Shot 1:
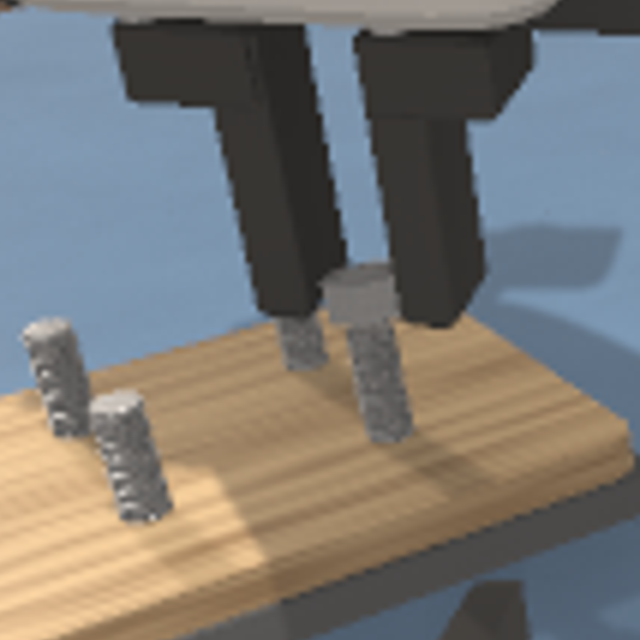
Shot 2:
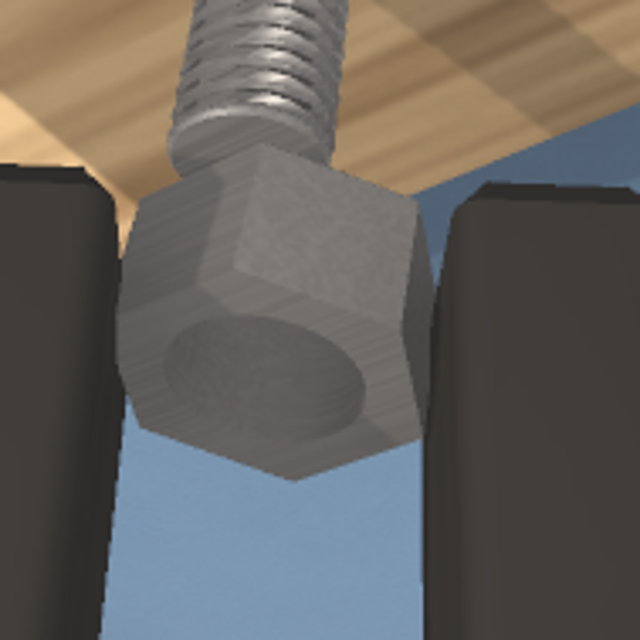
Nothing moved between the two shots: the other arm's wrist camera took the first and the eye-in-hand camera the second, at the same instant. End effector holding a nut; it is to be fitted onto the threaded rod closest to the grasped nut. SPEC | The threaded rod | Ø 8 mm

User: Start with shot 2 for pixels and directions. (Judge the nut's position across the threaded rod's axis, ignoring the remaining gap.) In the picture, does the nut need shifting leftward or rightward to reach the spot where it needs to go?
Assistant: It needs shifting leftward.

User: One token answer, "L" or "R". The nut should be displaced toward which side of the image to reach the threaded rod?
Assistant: L

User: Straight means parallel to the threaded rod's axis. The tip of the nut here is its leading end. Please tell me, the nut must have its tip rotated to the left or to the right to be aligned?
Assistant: To the left.

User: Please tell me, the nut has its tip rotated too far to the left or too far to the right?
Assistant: Too far to the right.

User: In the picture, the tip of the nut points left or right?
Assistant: right

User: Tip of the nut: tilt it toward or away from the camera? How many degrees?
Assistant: Toward, 6°

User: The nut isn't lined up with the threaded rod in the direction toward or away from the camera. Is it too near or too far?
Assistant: Too far
